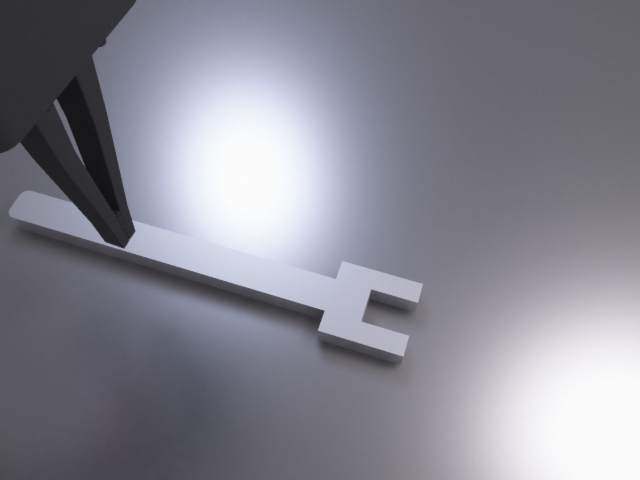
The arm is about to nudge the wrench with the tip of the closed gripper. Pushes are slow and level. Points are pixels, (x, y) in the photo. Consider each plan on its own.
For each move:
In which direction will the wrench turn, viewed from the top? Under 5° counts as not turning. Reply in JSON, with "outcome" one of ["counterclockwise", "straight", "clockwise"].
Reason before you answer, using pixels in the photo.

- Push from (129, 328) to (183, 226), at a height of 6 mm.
Center of mass: (223, 268)
Looking along the push, its line passes 35 mm left of the center of mass.
Pushing on the left turns it clockwise.
Answer: {"outcome": "clockwise"}

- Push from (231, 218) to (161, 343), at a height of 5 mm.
Center of mass: (223, 268)
Looking along the push, its line passes 11 mm right of the center of mass.
Pushing on the right turns it counterclockwise.
Answer: {"outcome": "counterclockwise"}

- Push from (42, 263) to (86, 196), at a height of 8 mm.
Center of mass: (223, 268)
Looking along the push, its line passes 101 mm left of the center of mass.
Pushing on the left turns it clockwise.
Answer: {"outcome": "clockwise"}

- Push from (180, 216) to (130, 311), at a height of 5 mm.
Center of mass: (223, 268)
Looking along the push, its line passes 40 mm right of the center of mass.
Pushing on the right turns it counterclockwise.
Answer: {"outcome": "counterclockwise"}

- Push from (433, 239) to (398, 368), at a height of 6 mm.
Center of mass: (223, 268)
Looking along the push, its line passes 114 mm left of the center of mass.
Pushing on the left turns it clockwise.
Answer: {"outcome": "clockwise"}
